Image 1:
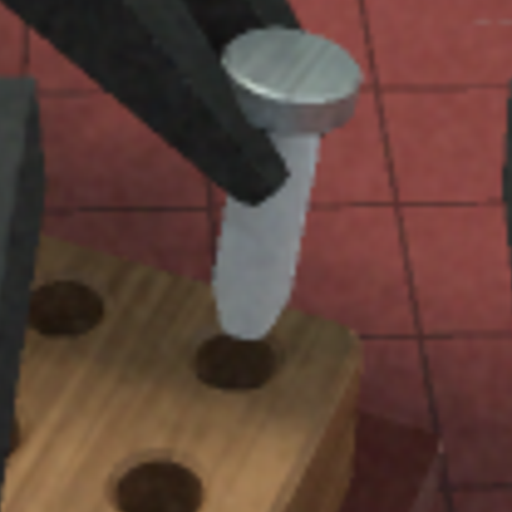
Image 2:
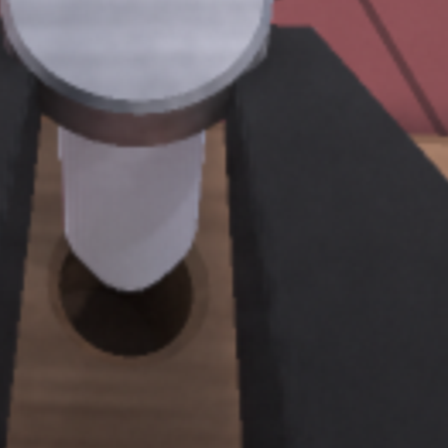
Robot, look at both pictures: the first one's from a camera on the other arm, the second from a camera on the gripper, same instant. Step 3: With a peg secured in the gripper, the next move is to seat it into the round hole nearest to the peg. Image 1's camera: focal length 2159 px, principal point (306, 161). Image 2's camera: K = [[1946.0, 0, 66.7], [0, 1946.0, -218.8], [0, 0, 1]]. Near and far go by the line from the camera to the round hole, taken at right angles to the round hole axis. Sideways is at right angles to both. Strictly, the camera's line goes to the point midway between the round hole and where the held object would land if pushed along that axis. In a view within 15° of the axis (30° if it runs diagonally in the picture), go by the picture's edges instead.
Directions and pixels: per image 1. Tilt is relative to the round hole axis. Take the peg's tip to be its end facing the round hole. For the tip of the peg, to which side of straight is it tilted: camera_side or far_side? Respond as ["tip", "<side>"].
["tip", "camera_side"]
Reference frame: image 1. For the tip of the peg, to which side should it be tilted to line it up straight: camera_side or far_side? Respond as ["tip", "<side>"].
["tip", "far_side"]
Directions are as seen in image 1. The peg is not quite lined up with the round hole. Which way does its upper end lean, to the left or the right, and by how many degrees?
To the right, 6°
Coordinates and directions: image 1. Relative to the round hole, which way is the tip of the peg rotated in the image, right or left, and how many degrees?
Left, 6 degrees
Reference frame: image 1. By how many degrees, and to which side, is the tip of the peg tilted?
6° to the left
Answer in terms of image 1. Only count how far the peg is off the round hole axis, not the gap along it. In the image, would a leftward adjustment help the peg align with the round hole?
Yes
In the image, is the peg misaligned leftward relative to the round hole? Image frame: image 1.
No
